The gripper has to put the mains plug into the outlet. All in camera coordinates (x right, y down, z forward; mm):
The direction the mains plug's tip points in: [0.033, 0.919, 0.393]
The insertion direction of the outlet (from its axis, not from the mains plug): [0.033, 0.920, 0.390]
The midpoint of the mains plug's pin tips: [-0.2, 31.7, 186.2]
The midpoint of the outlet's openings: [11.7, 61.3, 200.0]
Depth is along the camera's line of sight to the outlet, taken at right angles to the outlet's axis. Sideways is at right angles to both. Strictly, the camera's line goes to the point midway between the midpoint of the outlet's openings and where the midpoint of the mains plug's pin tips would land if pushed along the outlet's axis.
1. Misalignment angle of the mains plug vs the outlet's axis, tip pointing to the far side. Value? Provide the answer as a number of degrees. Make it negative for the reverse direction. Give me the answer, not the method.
0
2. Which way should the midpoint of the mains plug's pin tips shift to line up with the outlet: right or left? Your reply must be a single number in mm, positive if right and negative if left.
10.8
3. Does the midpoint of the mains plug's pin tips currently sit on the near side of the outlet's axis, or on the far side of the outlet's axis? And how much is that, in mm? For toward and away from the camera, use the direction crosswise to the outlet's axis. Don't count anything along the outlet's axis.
Near side, 1.3 mm
